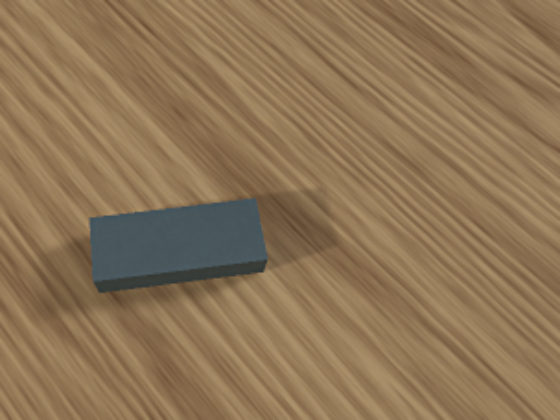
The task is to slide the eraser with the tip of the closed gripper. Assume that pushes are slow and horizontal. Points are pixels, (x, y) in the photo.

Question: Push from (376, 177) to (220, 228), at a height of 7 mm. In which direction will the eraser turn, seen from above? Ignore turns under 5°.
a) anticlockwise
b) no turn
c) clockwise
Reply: b
